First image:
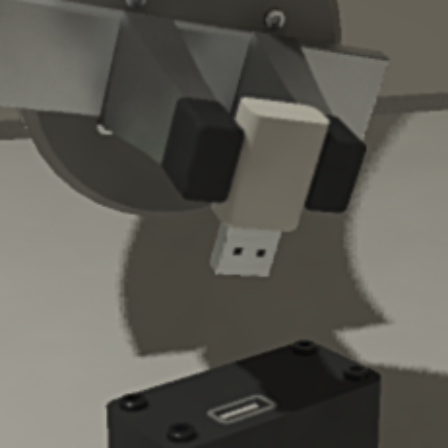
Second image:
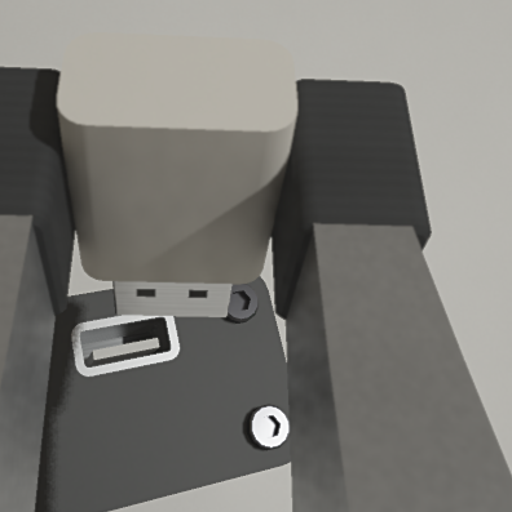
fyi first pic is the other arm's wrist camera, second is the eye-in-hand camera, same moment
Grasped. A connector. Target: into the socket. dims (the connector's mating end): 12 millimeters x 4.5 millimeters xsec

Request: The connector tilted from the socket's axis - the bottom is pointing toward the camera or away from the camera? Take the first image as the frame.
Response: away
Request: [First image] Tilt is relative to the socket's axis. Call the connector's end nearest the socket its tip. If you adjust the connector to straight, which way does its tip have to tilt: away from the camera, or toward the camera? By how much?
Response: Toward the camera, 7 degrees
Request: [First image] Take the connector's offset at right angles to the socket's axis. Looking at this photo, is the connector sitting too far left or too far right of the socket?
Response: It's sitting too far left.
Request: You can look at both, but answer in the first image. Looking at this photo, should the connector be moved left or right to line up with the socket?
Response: It should be moved right.
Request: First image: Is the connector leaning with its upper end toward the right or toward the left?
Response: Its upper end is leaning toward the right.
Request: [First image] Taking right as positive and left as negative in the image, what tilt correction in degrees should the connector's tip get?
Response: 15°
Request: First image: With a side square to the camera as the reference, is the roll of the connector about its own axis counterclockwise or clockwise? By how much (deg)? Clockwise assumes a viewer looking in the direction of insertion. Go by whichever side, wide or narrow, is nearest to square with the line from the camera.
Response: counterclockwise, 28°
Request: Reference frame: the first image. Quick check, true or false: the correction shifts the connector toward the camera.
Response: True
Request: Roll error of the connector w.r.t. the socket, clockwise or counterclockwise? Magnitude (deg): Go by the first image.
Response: clockwise, 15°
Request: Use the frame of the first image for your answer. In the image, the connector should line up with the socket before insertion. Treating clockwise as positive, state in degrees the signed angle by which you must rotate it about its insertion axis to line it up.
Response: -15°
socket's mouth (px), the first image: (242, 409)
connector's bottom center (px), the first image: (238, 270)
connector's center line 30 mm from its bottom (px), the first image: (277, 138)
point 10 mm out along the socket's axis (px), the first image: (242, 366)
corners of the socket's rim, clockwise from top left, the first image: (211, 412), (257, 397), (272, 405), (225, 421)
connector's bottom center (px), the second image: (171, 298)
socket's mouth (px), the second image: (126, 341)
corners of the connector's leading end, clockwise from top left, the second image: (118, 278), (226, 280), (227, 318), (115, 316)
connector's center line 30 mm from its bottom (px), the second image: (177, 130)
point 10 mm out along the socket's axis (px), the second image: (137, 327)
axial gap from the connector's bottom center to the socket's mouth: 31.4 mm
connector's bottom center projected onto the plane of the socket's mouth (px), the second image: (127, 348)
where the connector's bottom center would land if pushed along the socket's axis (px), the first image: (239, 407)
